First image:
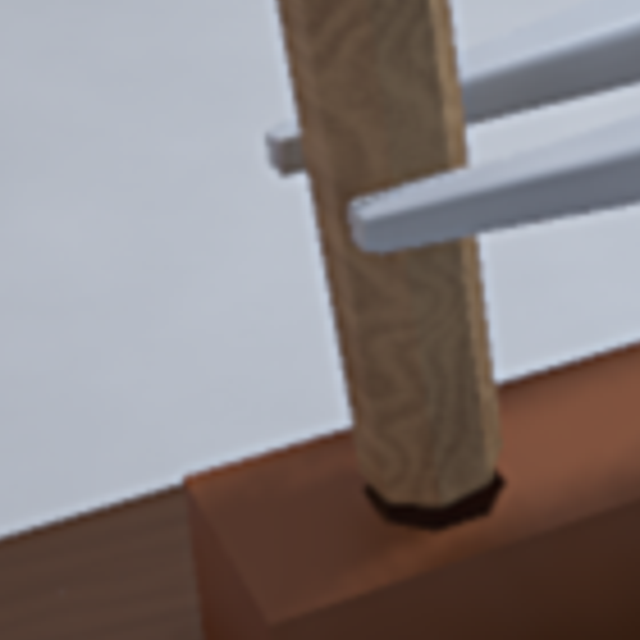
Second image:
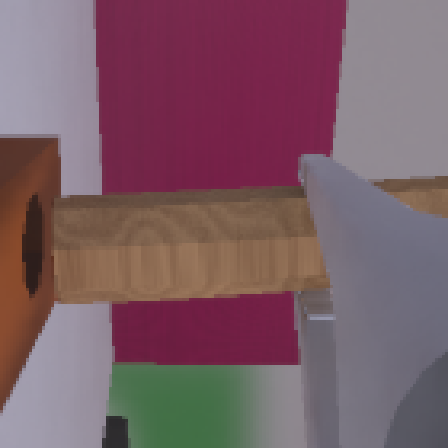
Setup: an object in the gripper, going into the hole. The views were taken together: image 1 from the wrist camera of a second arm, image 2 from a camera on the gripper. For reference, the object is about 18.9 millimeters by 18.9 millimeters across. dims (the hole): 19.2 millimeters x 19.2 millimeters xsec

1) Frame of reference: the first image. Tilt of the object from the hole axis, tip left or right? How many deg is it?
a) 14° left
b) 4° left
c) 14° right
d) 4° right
d

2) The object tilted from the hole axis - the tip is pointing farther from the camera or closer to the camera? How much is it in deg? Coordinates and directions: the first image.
5° farther

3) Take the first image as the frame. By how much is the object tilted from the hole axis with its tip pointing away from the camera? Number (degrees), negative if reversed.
5
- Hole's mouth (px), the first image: [434, 486]
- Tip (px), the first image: [431, 459]
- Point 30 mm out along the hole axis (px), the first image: [427, 311]
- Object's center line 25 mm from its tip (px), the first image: [411, 322]
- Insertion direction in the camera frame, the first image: [-0.03, 0.85, 0.52]
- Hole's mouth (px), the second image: [33, 245]
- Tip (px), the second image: [55, 250]
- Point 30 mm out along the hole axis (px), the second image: [192, 249]
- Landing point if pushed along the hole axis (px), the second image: [33, 249]
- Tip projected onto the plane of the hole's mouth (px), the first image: [432, 483]

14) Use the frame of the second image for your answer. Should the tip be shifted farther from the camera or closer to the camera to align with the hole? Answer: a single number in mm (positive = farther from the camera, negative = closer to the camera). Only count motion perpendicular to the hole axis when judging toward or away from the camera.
-0.2
